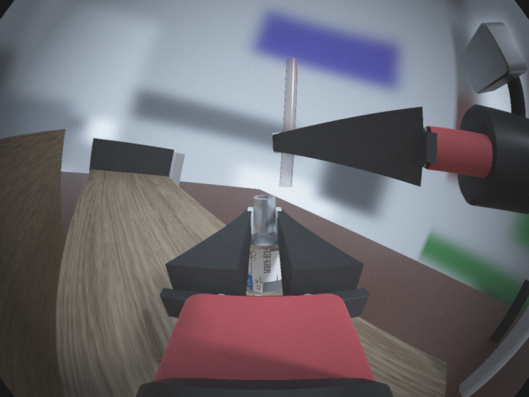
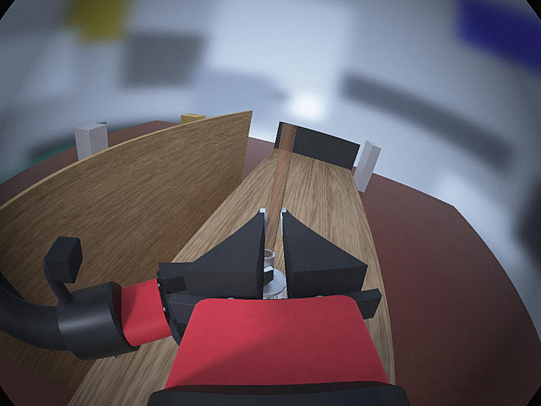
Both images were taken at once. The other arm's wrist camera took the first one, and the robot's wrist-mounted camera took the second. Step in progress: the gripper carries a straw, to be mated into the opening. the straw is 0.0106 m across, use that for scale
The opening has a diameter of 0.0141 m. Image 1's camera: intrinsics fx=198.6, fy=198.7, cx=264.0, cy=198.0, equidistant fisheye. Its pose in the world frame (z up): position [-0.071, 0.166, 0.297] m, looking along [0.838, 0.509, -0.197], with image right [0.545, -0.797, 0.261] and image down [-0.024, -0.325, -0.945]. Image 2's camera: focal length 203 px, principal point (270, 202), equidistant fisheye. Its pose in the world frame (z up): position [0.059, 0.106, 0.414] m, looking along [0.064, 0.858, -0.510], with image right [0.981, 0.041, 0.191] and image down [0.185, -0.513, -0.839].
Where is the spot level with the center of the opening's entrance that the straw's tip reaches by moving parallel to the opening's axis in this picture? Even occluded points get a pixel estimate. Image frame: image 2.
(266, 265)

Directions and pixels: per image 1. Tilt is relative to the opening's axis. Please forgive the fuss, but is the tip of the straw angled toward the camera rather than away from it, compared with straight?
Yes

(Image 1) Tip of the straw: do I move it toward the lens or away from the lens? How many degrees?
Away from the lens, 5°

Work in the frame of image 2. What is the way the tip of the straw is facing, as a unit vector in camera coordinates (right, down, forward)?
[-0.16, 0.93, 0.32]

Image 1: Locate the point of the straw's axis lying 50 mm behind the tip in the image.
(289, 127)

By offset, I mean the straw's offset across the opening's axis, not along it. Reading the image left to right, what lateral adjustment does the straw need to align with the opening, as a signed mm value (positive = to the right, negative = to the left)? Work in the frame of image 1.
-18 mm

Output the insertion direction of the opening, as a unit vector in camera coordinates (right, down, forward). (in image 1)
[0.00, 0.98, 0.21]

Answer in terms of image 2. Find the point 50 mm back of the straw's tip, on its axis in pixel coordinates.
(275, 206)

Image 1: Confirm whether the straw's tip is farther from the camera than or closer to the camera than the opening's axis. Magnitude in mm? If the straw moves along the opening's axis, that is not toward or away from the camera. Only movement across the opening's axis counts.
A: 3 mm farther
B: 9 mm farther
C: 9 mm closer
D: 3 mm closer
C

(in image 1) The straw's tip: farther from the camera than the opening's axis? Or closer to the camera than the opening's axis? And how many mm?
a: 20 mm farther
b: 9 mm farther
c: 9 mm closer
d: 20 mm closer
c

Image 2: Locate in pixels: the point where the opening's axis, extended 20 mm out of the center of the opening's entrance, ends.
(266, 237)

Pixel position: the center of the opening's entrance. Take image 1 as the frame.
(264, 196)

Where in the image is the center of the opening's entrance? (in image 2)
(265, 253)

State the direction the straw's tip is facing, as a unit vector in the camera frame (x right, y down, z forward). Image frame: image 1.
[-0.07, 0.99, 0.12]

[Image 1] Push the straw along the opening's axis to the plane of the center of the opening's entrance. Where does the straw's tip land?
(285, 199)

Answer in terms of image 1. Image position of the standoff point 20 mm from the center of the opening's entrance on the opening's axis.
(264, 174)

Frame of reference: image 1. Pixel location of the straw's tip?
(285, 186)

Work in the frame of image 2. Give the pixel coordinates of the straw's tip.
(266, 256)

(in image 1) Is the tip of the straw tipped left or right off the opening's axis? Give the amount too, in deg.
left, 3°

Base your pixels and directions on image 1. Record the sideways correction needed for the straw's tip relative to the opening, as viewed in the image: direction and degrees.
Right, 3°
